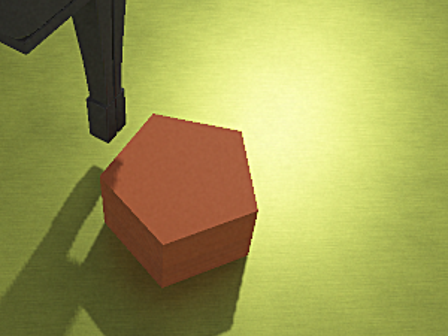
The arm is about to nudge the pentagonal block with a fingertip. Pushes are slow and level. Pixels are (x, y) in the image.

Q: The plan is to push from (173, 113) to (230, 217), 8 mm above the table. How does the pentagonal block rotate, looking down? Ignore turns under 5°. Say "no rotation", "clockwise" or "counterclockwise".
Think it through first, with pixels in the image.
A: In the image, it goes mostly down.
The center of mass is at (181, 195). Projected to the push's height, it's at (180, 209).
The push's line passes right of the center of mass.
Pushing down, right of the center of mass, turns it clockwise.
Answer: clockwise
